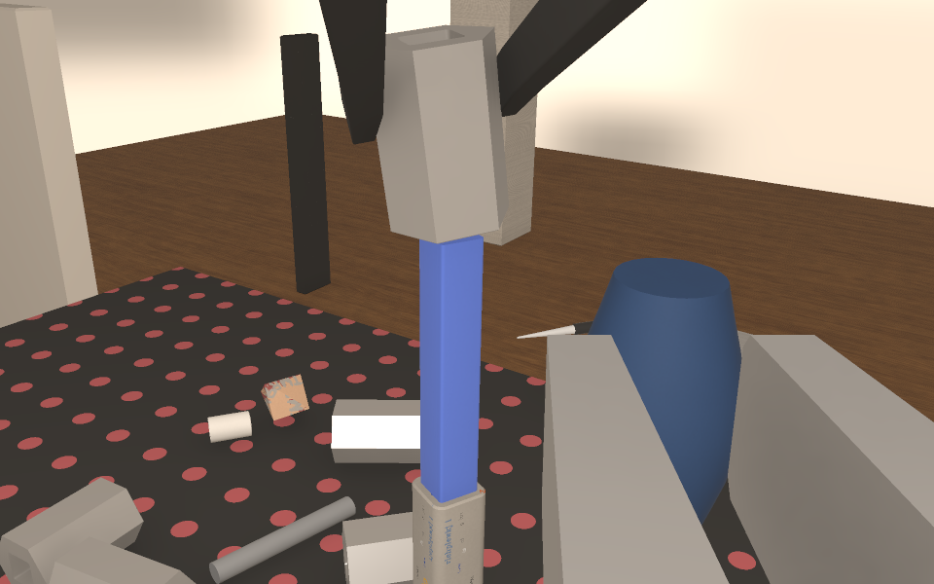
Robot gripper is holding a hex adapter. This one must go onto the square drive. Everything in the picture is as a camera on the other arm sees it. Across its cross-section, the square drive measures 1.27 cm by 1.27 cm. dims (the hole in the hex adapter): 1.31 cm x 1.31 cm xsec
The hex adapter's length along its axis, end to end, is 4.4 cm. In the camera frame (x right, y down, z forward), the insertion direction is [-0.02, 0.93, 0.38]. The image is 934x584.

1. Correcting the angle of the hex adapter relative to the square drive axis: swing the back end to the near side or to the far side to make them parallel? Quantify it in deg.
Far side, 4 deg
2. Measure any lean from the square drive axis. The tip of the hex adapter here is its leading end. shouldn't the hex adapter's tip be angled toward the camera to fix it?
yes
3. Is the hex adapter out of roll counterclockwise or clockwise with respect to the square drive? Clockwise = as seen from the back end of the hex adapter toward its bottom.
Clockwise
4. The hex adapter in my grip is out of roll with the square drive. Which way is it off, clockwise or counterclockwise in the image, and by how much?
Clockwise, by 13°.
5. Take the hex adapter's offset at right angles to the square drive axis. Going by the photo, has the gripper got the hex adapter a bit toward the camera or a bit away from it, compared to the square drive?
A bit toward the camera, 6.5 mm.
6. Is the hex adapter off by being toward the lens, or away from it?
Toward the lens, 6.5 mm.
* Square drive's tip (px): (451, 234)
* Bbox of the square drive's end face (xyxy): [418, 224, 485, 245]
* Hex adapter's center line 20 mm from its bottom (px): (442, 141)
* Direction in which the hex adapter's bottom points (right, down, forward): [0.10, 0.89, 0.45]
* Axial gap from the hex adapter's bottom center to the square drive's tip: 6.2 mm
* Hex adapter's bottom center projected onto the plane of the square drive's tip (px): (450, 242)
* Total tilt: 8 deg
